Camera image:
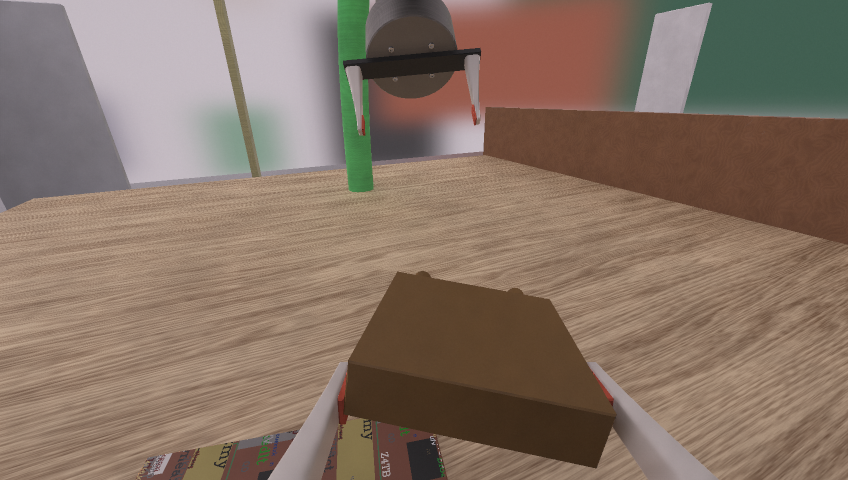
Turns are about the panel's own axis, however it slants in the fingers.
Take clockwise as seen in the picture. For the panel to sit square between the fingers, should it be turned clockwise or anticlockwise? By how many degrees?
9° anticlockwise

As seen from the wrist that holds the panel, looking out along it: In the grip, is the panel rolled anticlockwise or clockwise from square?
Clockwise

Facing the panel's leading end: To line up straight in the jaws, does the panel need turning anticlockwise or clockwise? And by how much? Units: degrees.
9° clockwise

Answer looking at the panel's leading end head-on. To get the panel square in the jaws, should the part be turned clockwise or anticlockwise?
Clockwise
